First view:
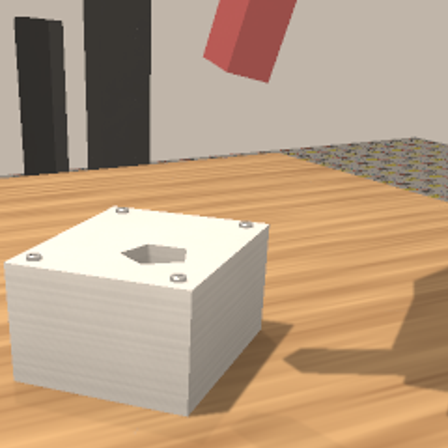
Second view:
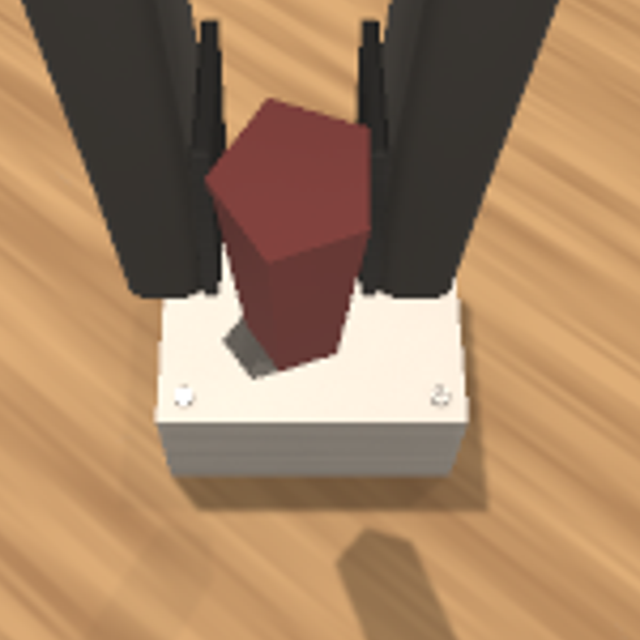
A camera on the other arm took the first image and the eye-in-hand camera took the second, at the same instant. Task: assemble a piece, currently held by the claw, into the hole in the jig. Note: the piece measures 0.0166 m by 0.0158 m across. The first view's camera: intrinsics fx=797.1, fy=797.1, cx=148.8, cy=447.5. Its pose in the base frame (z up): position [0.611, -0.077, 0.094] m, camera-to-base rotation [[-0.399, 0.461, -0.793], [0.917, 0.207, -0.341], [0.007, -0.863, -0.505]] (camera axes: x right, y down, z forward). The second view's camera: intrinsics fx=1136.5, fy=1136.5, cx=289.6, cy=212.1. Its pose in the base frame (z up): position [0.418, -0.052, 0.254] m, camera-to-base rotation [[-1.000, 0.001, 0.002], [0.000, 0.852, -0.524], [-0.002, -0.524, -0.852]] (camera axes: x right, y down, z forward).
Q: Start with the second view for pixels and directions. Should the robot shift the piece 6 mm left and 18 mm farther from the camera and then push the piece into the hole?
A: Not yet. Swing the piece's back end 17° farther from the camera, pivoting on its tip. Then make that move, and push it straight in.
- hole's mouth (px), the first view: (156, 254)
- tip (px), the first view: (238, 68)
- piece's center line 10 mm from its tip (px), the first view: (254, 22)
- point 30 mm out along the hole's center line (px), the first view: (157, 131)
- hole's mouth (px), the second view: (266, 340)
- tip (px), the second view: (296, 324)
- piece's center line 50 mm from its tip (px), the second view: (295, 263)
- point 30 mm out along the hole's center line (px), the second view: (263, 273)
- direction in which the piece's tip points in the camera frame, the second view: [0.01, 0.25, 0.97]
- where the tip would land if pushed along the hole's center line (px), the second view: (295, 418)
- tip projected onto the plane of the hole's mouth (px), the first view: (228, 256)
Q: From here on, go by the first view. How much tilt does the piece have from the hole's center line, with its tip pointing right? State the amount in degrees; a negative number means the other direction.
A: -16
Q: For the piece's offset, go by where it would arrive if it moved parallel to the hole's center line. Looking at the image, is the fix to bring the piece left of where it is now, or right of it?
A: The fix is to bring it left.
